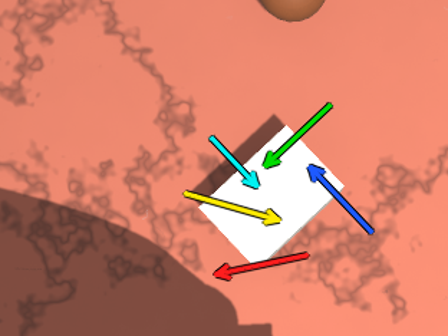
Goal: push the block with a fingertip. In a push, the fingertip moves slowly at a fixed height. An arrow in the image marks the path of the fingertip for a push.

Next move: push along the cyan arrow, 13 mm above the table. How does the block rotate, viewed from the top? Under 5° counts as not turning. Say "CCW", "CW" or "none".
none
